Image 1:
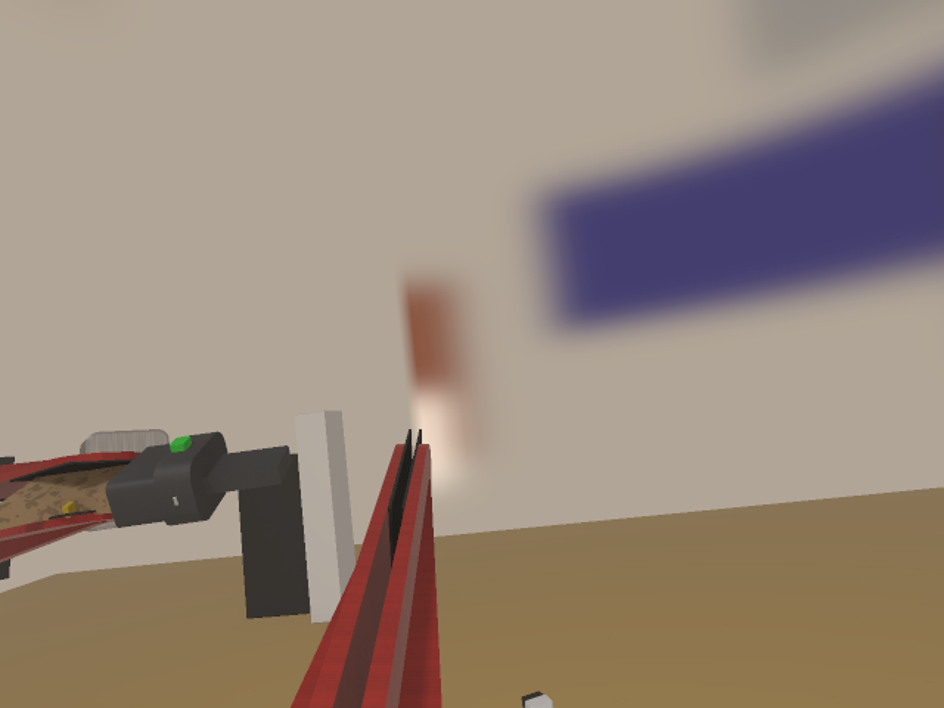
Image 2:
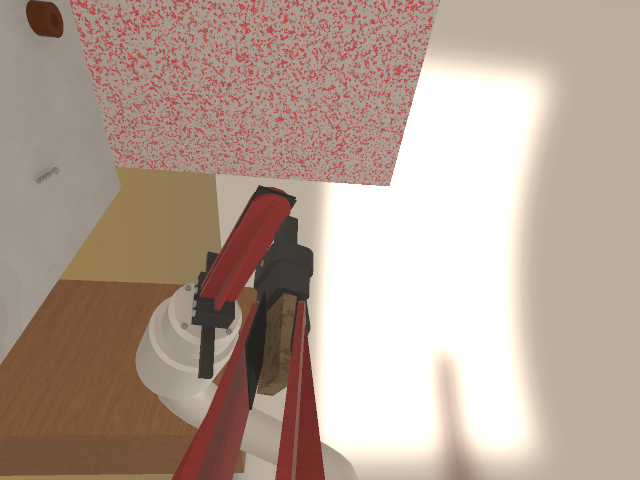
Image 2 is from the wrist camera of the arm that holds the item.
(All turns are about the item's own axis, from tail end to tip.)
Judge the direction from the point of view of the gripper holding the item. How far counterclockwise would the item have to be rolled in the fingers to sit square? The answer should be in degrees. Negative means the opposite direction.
29
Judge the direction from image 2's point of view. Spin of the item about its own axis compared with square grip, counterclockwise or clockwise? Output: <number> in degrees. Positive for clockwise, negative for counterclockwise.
29
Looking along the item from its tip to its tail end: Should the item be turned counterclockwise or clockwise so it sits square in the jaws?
Clockwise
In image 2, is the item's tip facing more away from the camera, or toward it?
Away
